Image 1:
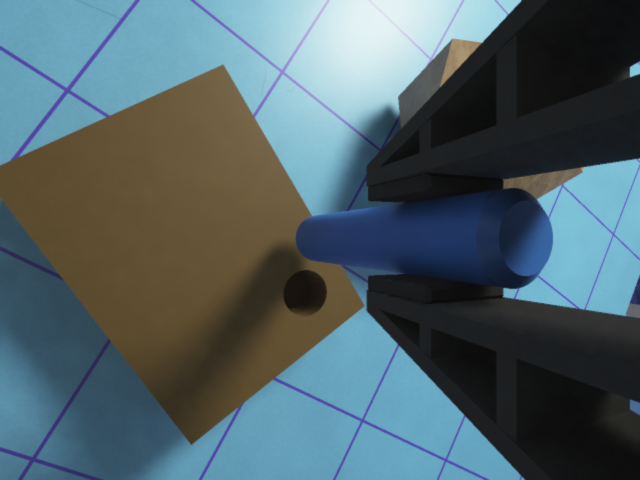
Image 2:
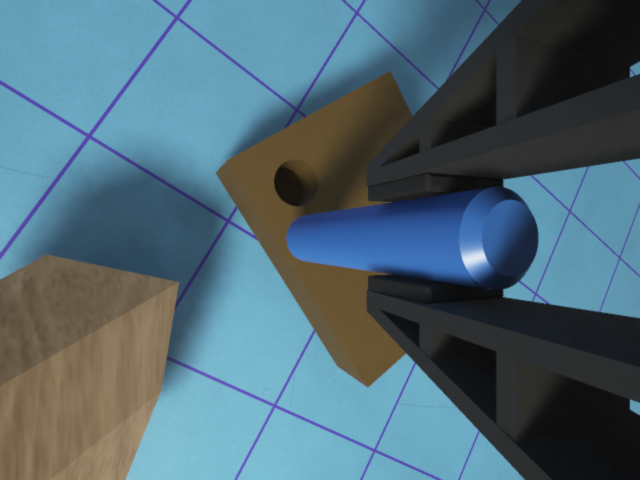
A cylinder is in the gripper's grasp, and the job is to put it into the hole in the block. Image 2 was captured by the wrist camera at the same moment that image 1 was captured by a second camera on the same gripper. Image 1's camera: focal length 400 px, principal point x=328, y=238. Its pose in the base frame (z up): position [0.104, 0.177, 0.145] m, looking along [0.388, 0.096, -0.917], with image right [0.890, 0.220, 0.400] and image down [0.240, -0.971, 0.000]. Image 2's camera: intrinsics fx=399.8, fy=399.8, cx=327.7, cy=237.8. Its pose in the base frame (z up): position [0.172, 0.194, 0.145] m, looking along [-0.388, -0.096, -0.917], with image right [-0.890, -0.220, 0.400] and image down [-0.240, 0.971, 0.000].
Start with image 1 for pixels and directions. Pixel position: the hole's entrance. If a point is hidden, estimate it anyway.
x=305, y=293
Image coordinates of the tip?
x=315, y=238
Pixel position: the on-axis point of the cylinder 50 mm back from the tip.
x=457, y=238
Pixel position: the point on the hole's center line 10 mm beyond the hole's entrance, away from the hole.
x=320, y=298
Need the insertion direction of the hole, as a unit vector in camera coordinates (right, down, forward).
[-0.40, 0.00, 0.92]
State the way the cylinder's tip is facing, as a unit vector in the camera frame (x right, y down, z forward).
[-0.40, 0.00, 0.92]
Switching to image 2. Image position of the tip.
x=306, y=238
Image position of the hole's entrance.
x=296, y=182
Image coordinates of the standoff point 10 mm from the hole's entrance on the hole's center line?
x=310, y=177
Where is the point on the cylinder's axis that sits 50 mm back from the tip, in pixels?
x=443, y=238
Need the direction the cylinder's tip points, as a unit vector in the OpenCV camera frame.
[-0.40, 0.00, 0.92]
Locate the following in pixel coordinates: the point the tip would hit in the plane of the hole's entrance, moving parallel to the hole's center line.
x=297, y=238
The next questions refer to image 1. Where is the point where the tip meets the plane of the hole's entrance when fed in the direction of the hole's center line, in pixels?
x=305, y=238
